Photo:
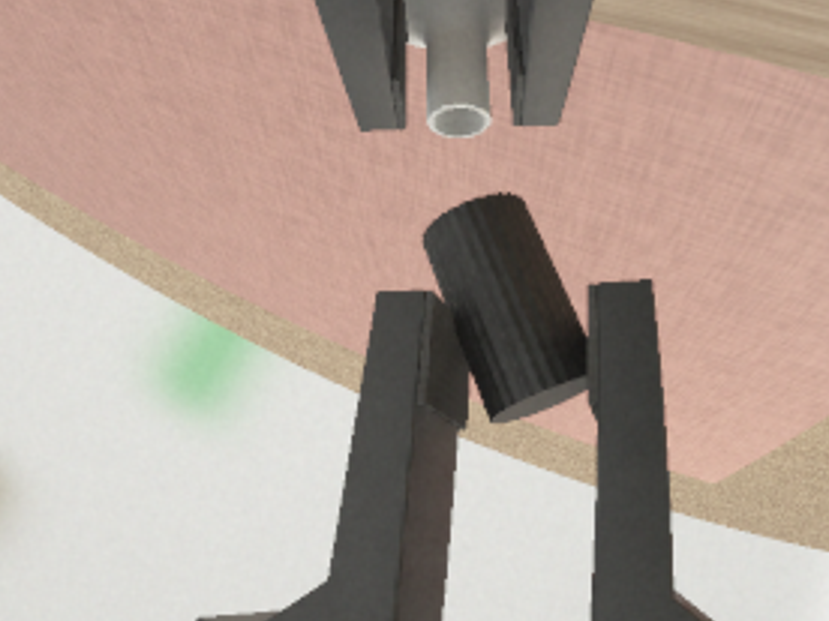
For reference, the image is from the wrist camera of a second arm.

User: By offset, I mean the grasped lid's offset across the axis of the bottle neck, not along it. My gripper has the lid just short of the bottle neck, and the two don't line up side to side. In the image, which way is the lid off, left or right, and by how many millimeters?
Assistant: Right, 1.7 mm
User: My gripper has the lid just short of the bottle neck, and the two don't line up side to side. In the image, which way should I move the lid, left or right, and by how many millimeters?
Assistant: Left, 1.7 mm
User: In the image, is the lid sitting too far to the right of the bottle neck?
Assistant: Yes
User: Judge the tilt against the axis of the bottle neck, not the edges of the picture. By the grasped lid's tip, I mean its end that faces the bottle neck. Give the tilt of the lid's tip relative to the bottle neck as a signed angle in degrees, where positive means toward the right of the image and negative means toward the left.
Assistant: -19°
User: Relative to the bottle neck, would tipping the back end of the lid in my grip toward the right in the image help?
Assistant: No
